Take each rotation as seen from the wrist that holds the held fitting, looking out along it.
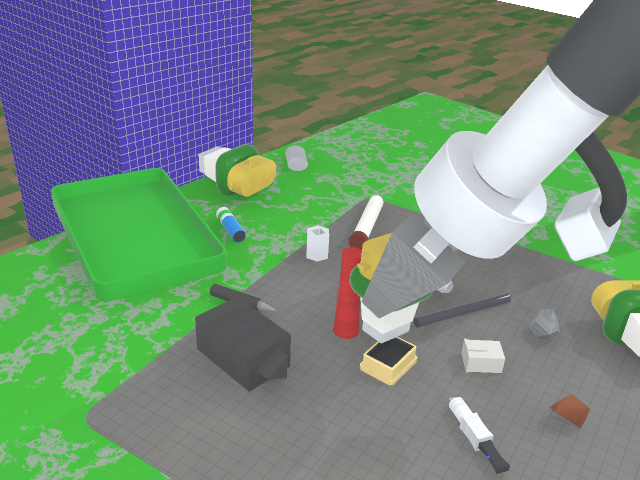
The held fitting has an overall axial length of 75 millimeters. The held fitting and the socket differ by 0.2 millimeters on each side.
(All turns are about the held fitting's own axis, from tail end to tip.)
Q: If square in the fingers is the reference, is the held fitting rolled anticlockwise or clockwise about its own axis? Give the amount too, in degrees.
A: 20° clockwise
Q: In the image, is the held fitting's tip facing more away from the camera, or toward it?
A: away
